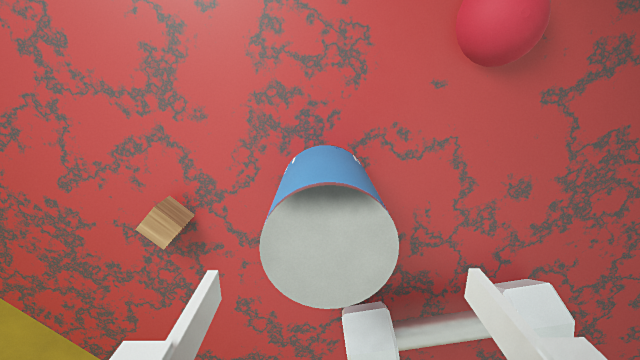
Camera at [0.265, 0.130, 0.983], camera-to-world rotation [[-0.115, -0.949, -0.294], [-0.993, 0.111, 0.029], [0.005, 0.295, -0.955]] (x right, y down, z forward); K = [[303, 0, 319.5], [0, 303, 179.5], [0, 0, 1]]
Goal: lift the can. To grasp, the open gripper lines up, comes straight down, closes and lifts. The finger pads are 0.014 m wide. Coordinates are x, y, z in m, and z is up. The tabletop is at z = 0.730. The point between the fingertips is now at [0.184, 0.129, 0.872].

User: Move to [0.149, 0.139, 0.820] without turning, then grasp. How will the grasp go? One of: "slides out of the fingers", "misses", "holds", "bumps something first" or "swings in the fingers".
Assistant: slides out of the fingers
